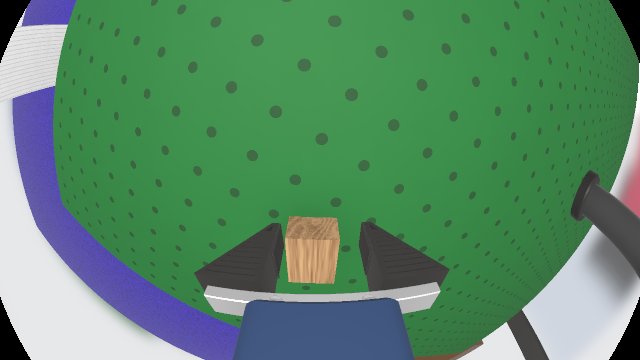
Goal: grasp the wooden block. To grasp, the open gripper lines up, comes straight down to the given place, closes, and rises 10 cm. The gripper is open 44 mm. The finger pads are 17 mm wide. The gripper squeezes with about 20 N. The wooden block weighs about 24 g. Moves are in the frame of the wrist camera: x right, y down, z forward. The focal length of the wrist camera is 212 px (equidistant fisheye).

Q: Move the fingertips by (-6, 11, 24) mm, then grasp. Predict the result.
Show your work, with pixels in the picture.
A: Open fingertips: (279, 240) and (343, 240)
Their height above the table: 16 mm
Way in: clear.
The fingers overlap it by 8 mm from their tips.
Width at the pads: 34 mm
Once gripped, the pads press on it head-on.
Weight: about 24 g
Center of mass: (312, 251), 15 mm horizontally from the middle of where it's gripped
The pads can hold that.
Answer: It's held firmly, and lifts cleanly.
